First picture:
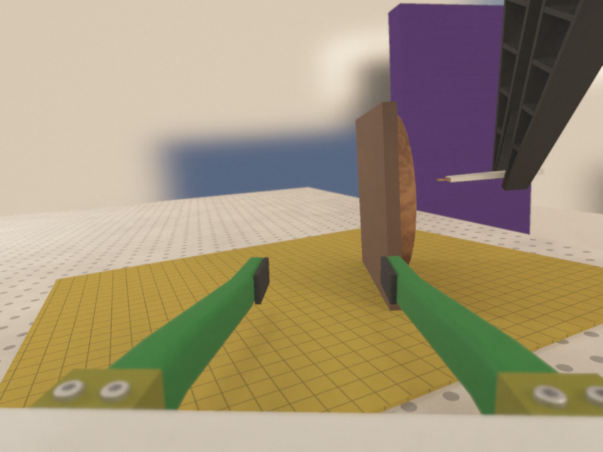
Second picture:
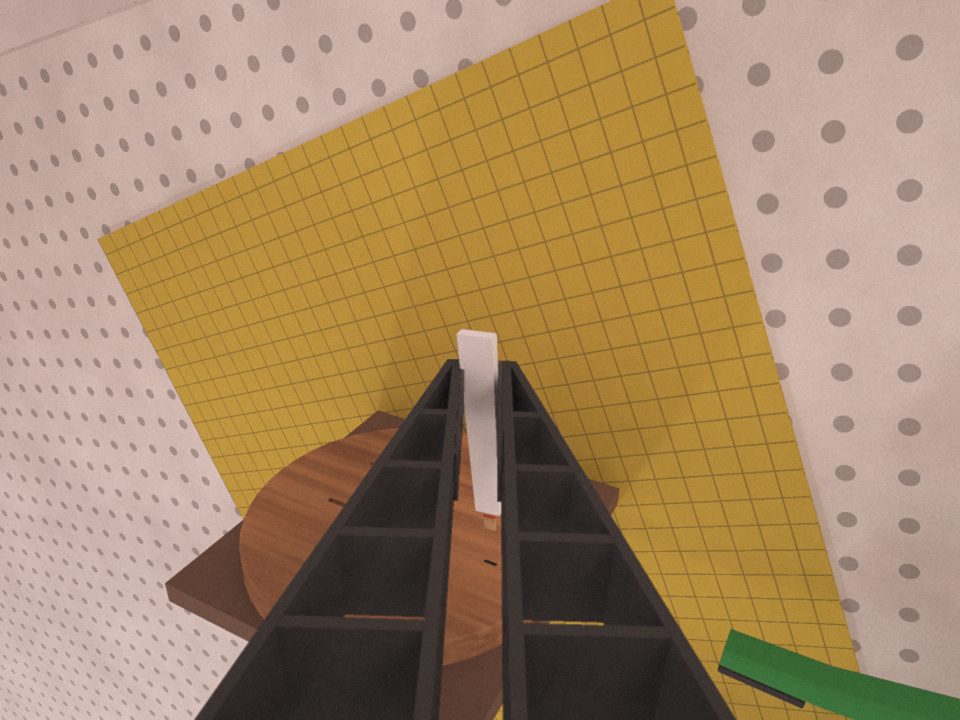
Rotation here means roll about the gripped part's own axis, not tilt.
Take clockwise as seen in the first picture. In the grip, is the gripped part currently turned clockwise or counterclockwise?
counterclockwise
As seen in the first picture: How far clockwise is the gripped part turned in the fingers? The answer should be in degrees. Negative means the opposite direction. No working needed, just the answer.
-23
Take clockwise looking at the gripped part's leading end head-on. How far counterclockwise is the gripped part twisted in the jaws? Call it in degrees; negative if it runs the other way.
+23
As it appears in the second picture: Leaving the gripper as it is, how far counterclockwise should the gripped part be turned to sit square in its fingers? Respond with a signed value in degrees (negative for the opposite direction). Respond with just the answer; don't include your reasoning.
+23
